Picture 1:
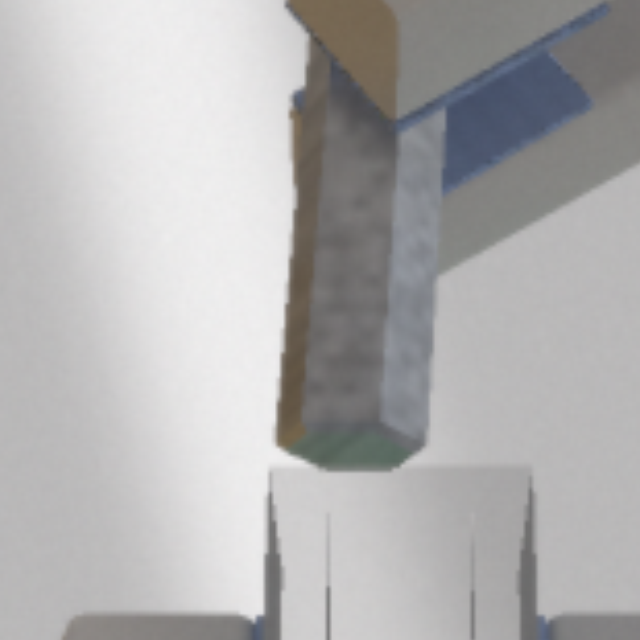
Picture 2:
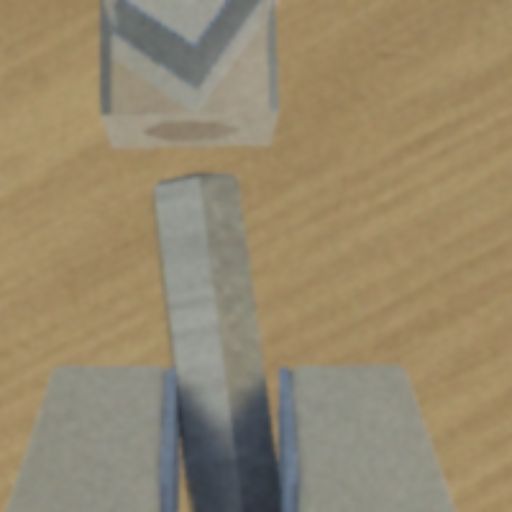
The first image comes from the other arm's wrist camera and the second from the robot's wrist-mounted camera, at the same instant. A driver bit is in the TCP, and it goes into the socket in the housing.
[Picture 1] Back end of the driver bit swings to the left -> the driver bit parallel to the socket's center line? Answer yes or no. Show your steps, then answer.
Tip at (349, 452)
10 mm back along its center line: (362, 279)
If it were straight, that would be at (351, 288)
The difference has a component of 10.2 px to the right
At about 18.32 px/mm, that's 10.2 / 18.32 = 0.6 mm
Its back end leans asin(0.6 / 10) = 3° that way, so its tip points to the left
=> yes
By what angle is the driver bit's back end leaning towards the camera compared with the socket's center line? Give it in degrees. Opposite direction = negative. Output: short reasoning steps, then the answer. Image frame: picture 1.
Tip at (349, 452)
10 mm back along its center line: (362, 279)
If it were straight, that would be at (351, 288)
The difference has a component of 9.5 px nearer to the camera
At about 9.0 px/mm, that's 9.5 / 9.0 = 1.1 mm
Its back end leans asin(1.1 / 10) = 6° that way, so its tip points further from the camera
=> 6
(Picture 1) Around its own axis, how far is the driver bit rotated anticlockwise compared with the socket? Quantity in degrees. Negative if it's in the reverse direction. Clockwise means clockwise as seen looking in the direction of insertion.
23
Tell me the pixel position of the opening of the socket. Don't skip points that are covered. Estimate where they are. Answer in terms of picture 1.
(400, 522)
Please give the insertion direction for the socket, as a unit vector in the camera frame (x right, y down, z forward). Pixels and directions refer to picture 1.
[0.00, 0.87, -0.49]
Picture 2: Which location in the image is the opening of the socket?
(190, 131)
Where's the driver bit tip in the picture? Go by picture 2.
(193, 183)
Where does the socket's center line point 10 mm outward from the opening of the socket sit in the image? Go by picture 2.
(192, 250)
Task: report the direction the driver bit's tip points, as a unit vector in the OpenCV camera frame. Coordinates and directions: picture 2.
[-0.12, -0.96, 0.24]
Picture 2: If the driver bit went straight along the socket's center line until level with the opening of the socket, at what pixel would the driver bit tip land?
(192, 137)
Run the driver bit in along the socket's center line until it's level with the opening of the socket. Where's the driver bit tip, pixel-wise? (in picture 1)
(348, 521)
